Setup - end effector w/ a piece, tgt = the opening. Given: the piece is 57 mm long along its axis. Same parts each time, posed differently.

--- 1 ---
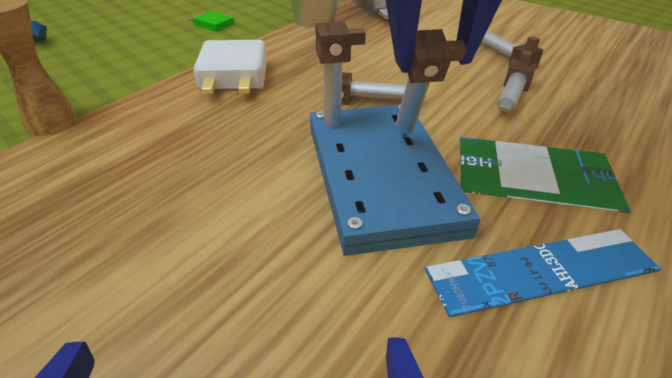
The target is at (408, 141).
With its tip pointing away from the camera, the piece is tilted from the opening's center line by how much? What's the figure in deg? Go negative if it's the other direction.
+19
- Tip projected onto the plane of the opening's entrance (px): (401, 140)
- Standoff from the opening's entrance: 4.8 mm

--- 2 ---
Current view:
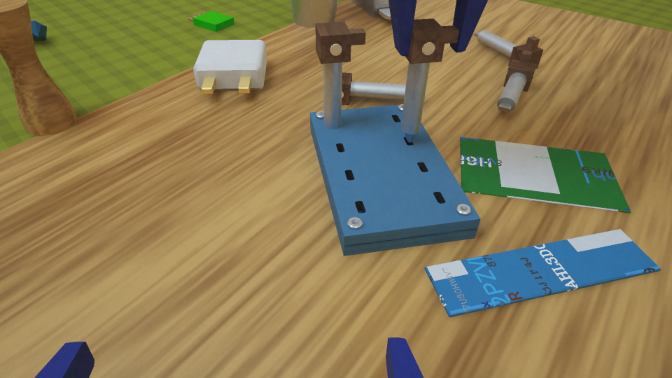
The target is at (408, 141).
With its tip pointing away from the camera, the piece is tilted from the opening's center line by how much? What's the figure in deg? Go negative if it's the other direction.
0
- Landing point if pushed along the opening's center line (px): (408, 141)
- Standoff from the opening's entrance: 1.4 mm

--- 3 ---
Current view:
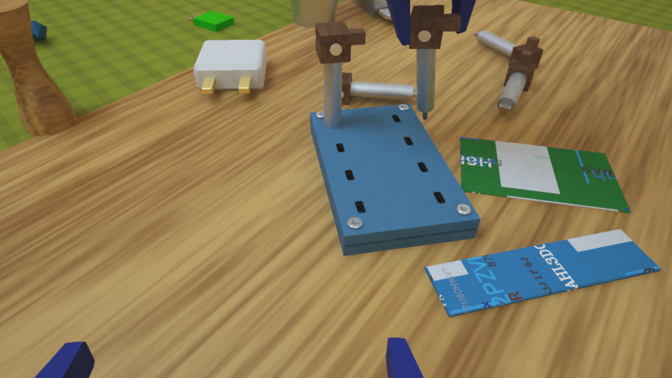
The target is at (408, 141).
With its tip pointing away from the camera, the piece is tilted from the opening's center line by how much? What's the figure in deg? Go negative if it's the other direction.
+8
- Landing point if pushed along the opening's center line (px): (424, 120)
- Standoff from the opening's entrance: 2.6 mm

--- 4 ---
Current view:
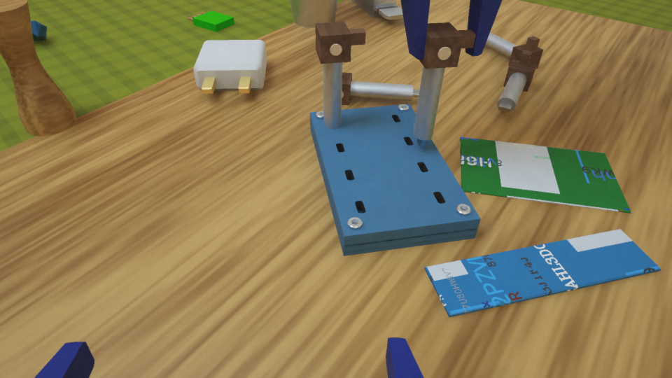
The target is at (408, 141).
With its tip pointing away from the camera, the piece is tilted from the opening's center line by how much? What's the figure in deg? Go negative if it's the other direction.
0
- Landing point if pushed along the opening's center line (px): (420, 147)
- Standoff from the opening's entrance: 1.9 mm
